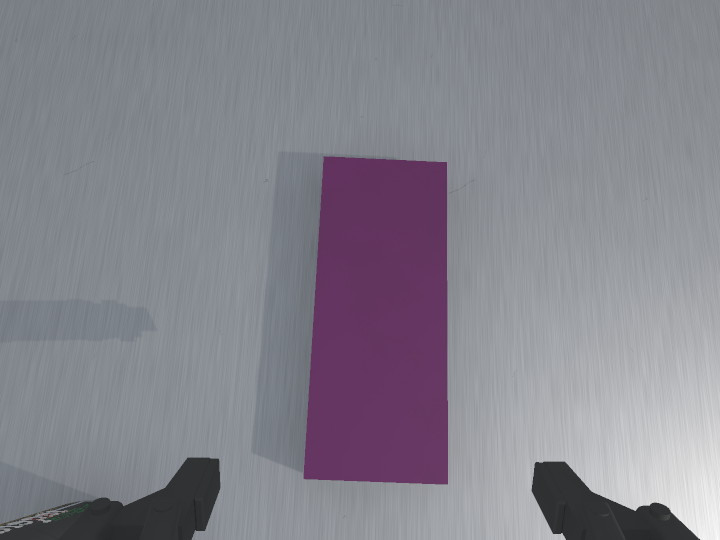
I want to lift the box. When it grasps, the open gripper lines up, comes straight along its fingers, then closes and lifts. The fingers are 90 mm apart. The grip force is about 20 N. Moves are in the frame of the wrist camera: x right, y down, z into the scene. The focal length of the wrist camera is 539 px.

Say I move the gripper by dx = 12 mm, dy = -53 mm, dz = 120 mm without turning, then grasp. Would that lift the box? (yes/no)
yes

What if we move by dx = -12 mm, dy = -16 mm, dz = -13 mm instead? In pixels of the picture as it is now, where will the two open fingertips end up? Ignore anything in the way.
(159, 430) and (501, 434)

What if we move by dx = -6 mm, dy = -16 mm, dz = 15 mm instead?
(213, 404) and (498, 408)

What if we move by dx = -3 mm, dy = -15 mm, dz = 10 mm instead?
(218, 410) and (512, 414)

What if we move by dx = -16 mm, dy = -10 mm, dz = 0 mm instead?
(163, 438) and (476, 441)
